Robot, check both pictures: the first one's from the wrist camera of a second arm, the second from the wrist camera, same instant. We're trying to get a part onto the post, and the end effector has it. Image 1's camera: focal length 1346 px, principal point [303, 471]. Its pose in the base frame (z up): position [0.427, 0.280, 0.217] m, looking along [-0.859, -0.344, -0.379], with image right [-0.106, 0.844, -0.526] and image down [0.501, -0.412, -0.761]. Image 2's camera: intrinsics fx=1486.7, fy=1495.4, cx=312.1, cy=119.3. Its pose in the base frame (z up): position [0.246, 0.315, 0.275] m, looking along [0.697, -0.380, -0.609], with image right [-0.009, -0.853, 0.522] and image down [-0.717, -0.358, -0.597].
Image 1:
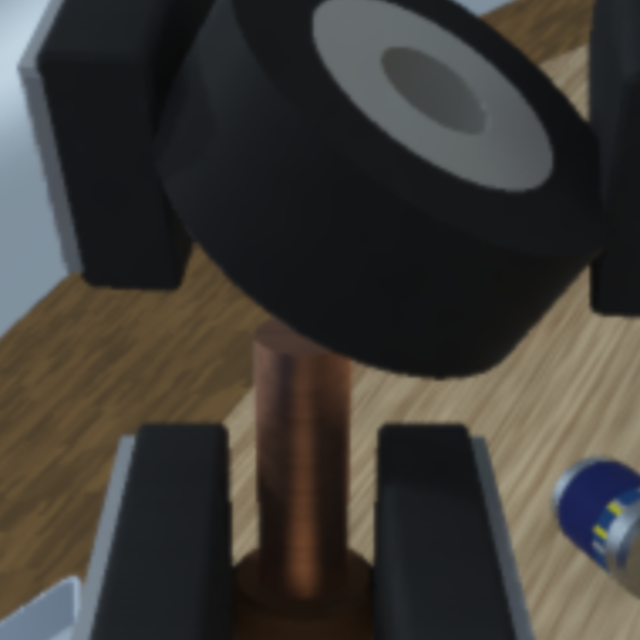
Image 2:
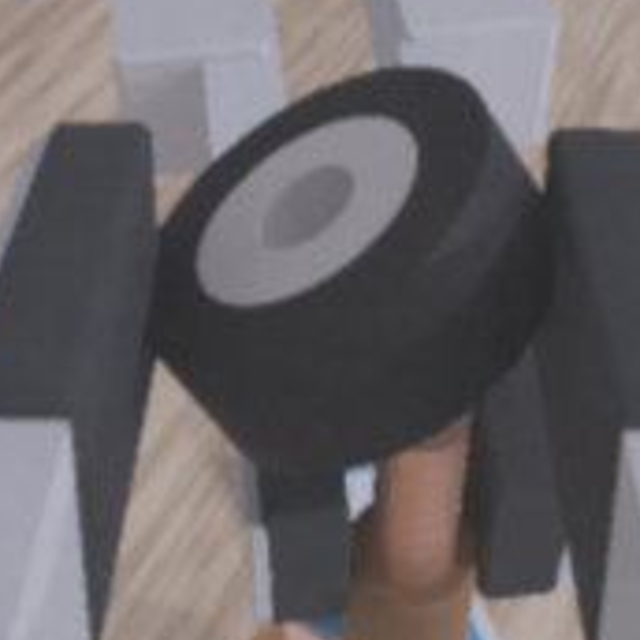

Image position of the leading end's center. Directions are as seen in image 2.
[387, 317]

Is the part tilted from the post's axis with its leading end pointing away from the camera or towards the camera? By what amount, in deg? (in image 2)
Towards, 9°

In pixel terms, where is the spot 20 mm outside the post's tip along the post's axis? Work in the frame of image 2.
[434, 274]

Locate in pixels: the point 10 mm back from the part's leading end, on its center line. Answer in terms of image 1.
[408, 129]

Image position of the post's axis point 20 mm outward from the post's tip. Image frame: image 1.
[303, 102]

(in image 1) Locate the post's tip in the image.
[303, 334]

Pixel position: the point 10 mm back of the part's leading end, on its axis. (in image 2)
[328, 238]

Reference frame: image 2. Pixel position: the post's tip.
[423, 411]

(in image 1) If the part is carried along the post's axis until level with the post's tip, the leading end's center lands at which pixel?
[340, 347]

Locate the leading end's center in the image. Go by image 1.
[342, 224]

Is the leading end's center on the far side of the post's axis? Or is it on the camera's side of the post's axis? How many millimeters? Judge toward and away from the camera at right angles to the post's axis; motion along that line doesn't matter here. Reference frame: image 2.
Far side, 2.1 mm

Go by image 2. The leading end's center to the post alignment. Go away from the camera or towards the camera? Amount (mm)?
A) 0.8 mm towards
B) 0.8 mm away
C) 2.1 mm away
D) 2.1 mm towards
D

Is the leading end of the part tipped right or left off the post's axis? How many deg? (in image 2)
Right, 32°

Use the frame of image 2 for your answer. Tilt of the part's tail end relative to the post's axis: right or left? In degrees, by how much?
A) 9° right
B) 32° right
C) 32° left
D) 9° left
C

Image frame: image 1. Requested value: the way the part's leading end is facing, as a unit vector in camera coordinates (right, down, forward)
[-0.48, 0.60, 0.63]

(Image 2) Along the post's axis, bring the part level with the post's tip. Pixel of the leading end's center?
[384, 389]

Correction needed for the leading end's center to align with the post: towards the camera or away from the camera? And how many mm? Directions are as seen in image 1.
Away, 2.8 mm

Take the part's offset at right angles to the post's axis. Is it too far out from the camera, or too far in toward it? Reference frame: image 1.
Too far in toward the camera, 2.8 mm.
